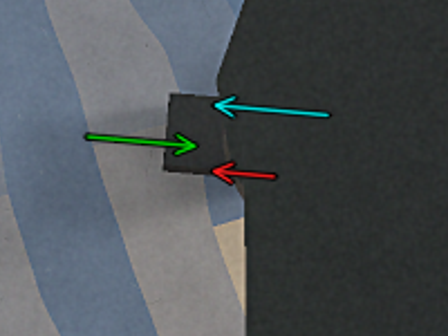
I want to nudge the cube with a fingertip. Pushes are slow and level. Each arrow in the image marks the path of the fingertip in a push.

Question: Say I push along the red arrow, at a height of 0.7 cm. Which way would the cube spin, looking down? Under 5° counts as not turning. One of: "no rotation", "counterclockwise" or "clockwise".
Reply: clockwise
